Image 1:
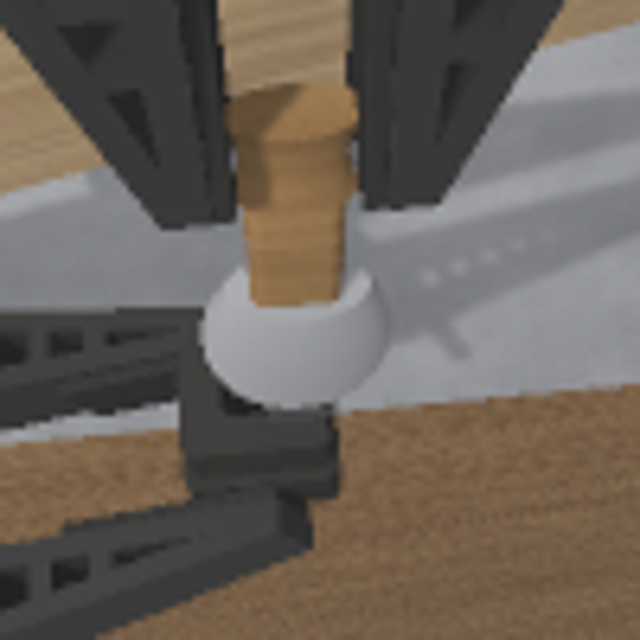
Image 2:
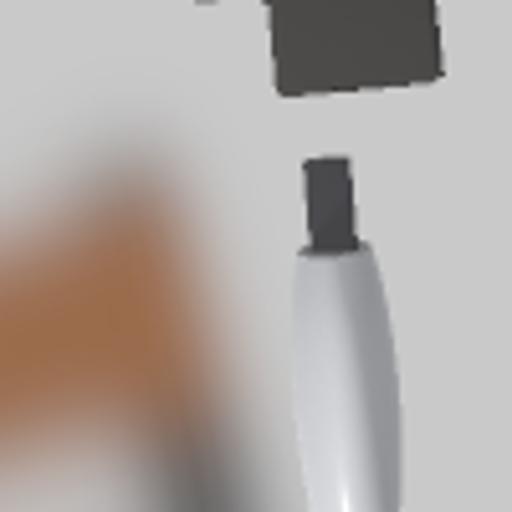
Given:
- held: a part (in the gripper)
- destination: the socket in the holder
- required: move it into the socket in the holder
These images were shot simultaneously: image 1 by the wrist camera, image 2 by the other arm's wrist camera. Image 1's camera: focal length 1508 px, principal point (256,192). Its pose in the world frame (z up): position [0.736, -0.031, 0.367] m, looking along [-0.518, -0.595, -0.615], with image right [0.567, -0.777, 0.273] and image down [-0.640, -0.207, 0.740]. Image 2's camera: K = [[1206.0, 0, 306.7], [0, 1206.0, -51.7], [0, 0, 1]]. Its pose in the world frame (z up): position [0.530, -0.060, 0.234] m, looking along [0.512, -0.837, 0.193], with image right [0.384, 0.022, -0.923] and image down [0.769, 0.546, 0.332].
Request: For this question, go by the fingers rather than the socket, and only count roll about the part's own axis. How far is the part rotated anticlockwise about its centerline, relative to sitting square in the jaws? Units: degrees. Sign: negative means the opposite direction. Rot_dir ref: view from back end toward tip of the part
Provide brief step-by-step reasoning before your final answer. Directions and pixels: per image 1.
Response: Across its tip, its midline runs from (269,402) to (329,397)
Square in the fingers, that would run from (269,402) to (329,397)
So it's rolled about 0°
So: 0

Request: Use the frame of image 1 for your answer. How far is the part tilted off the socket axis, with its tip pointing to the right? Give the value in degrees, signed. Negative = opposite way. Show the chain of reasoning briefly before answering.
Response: Tip at (299,400)
50 mm back along its center line: (295,251)
If it were straight, that would be at (282,246)
The difference has a component of 12.6 px to the right
At about 9.73 px/mm, that's 12.6 / 9.73 = 1.3 mm
Its back end leans asin(1.3 / 50) = 1° that way, so its tip points to the left
So: -1

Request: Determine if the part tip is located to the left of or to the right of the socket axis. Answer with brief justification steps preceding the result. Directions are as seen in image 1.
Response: Tip at (299,400), socket at (252,391)
Gap along the axis ≈ 7.2 mm
Pushed straight in, it lands at (301,417)
Its miss has a component of 44.2 px to the right
Scale that way ≈ 7.27 px/mm
Offset = 44.2 / 7.27 = 6.1 mm
So: right

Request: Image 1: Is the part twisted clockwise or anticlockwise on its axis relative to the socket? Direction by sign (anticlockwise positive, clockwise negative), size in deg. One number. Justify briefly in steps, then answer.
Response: Across its tip, its midline runs from (269,402) to (329,397)
Matched to the socket, that would run from (269,402) to (329,397)
So it's rolled about 0°
So: 0

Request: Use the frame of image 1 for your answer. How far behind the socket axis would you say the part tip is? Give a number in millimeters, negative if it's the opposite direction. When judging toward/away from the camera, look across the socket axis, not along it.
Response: -4.7

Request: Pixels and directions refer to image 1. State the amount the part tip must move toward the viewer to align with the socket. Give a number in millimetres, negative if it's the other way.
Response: -4.7
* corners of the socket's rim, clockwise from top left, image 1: (218,372), (283,366), (287,410), (221,416)
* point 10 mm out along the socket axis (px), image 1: (247,367)
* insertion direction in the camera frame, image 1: [0.06, 0.44, 0.90]
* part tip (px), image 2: (326,158)
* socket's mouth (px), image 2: (358,87)
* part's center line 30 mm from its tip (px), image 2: (350,437)
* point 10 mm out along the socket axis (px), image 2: (368,181)
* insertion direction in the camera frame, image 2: [-0.10, -0.98, 0.16]
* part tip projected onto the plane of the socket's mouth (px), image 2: (320,93)
